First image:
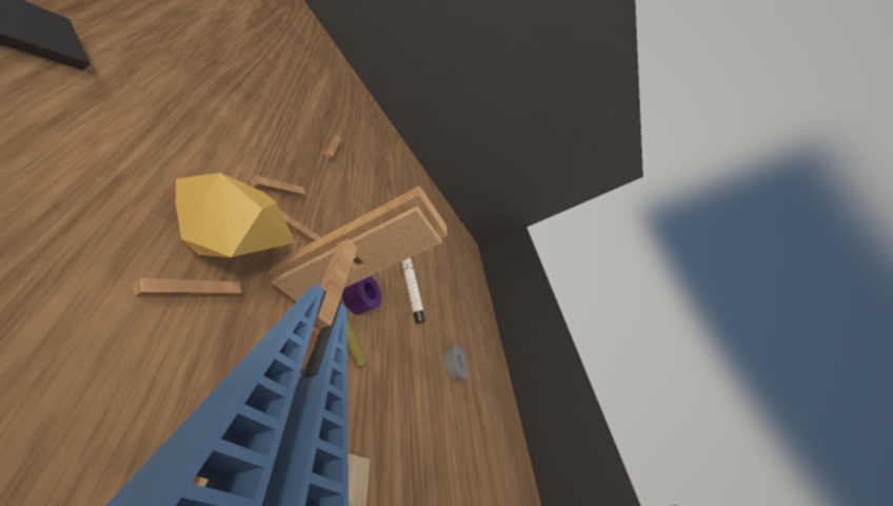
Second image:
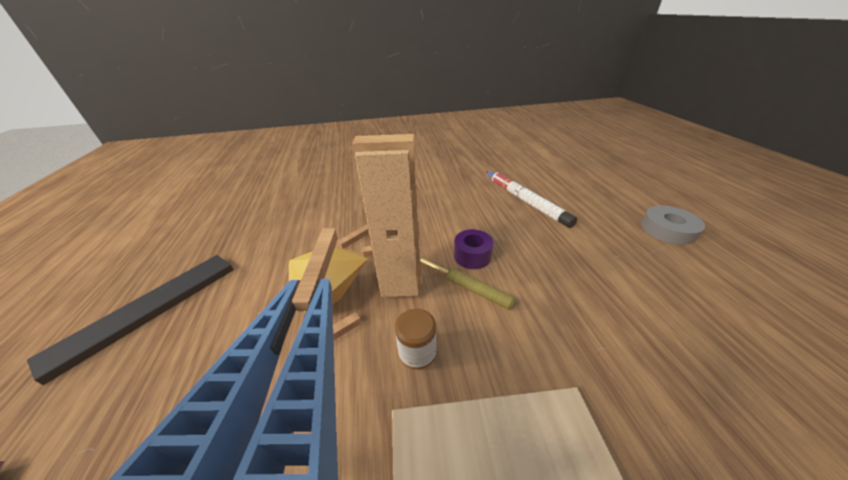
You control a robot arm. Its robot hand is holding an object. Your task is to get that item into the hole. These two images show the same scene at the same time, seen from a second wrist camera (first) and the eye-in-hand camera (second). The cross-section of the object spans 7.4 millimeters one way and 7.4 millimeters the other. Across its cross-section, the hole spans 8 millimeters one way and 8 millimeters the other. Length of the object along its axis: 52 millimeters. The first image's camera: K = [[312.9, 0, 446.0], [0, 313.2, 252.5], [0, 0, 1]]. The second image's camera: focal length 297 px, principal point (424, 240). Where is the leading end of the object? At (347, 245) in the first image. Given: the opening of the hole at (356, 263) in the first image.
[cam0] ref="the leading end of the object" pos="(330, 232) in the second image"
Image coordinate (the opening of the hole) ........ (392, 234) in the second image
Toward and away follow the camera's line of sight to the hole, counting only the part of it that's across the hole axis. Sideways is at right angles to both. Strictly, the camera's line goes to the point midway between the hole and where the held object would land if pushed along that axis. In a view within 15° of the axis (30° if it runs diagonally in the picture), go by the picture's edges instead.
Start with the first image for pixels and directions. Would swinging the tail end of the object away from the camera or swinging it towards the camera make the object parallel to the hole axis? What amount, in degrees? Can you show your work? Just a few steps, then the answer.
If it were straight, the object would be seen about 41° from end-on
It's seen about 42° from end-on
Its tail end leans 42 - 41 = 1° away from the camera, so its tip points towards the camera
Answer: 1 degree towards
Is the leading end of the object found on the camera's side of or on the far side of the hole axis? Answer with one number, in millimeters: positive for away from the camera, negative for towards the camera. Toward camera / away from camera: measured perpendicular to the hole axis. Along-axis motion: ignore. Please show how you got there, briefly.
The first image: tip at (347, 245), hole at (356, 263)
The second image: tip at (330, 232), hole at (392, 234)
Let g be the gap along the axis, d the offset away from the first image's camera, and s the offset to the right in the first image
s ≈ -8.1 mm
In the first image it looks -8.1 mm out along the axis: 0.69 g + 0.72 d + 0.02 s = -8.1
In the second image it looks -35.4 mm across the axis (right is positive): 0.76 d + 0.65 s = -35.4
Solving: g = 29.9 mm, d = -39.7 mm
Answer: -39.7
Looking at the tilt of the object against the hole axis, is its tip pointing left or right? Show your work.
Tip at (347, 245)
50 mm back along its center line: (319, 319)
If it were straight, that would be at (323, 319)
The difference has a component of 3.7 px left
At about 2.48 px/mm, that's 3.7 / 2.48 = 1.5 mm
Its tail end leans asin(1.5 / 50) = 2° that way, so its tip points right
Answer: right
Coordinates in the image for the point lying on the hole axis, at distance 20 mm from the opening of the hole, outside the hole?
(351, 283)
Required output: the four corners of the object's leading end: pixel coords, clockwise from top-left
(339, 243), (348, 239), (356, 247), (347, 251)
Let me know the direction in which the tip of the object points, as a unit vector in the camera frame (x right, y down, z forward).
[0.00, -0.65, 0.76]
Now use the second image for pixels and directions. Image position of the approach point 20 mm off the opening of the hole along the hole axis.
(390, 253)
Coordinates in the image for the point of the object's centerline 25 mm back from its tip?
(318, 263)
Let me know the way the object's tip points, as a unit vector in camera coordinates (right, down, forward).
[0.00, -0.65, 0.76]
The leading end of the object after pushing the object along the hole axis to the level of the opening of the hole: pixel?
(341, 205)
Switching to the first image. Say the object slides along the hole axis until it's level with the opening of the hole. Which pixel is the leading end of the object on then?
(357, 214)
